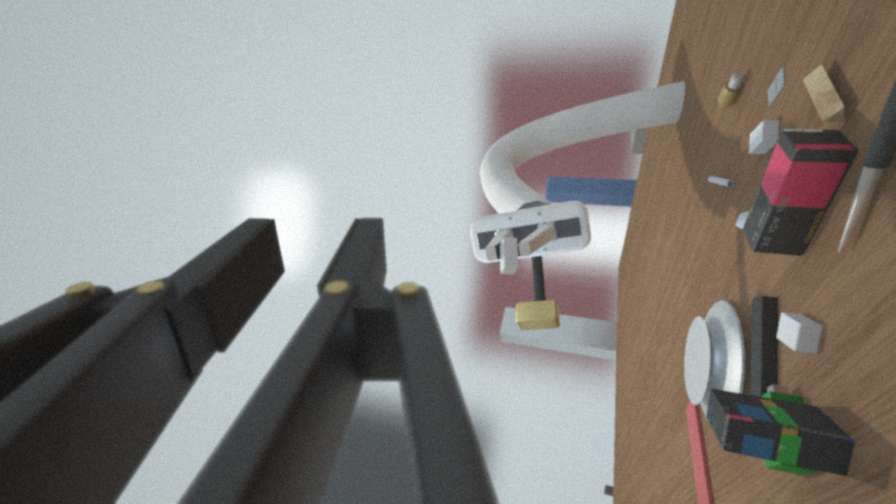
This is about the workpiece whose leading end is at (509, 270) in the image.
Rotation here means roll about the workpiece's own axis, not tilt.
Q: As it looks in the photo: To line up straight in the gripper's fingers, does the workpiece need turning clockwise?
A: No
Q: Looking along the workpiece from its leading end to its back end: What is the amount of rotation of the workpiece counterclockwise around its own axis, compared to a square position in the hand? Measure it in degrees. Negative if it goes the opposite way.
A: -24
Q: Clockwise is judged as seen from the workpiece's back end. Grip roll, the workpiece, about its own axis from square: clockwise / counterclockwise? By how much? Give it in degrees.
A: 24 degrees counterclockwise
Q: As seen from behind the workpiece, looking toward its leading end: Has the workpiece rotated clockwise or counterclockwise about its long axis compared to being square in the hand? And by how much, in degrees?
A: 24 degrees counterclockwise
